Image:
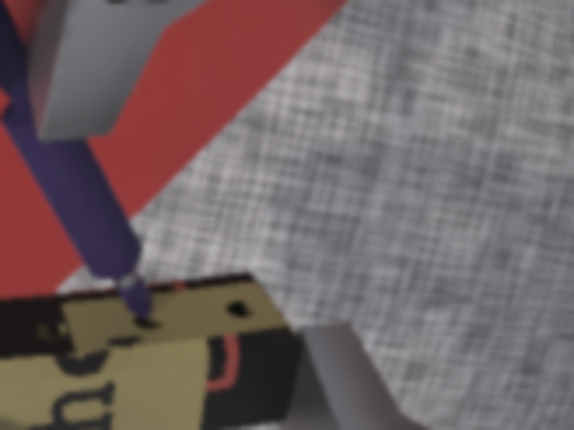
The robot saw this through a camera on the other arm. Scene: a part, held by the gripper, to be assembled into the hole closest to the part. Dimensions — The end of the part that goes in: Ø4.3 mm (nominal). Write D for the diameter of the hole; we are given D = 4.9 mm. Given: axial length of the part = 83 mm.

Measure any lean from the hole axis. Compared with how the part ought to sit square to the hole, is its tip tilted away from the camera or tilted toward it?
Away from the camera
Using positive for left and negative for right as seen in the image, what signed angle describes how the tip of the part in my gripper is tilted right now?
-23°
